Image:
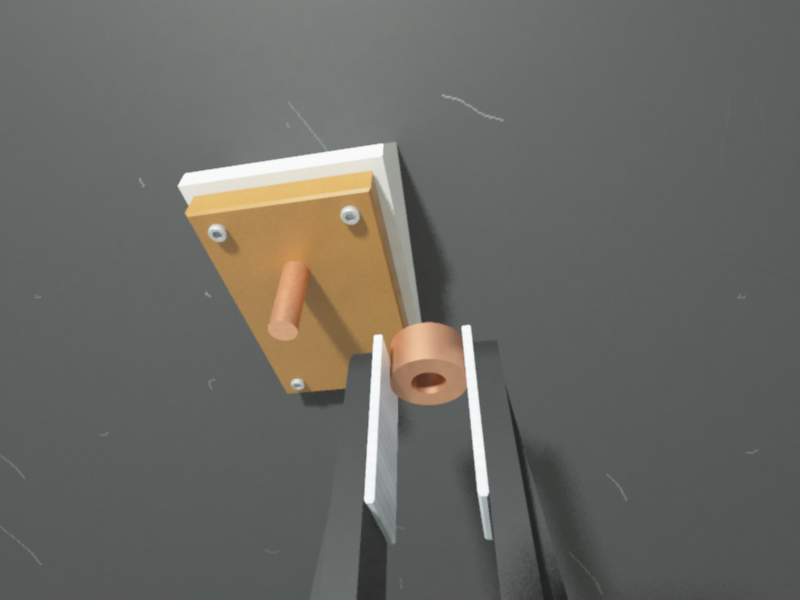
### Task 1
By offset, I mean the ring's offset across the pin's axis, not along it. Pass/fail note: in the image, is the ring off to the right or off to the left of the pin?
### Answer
Off to the right
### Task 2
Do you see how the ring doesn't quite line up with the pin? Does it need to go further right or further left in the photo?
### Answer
It needs to go further left.
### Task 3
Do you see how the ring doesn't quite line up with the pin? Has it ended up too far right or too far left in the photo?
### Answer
It's ended up too far right.
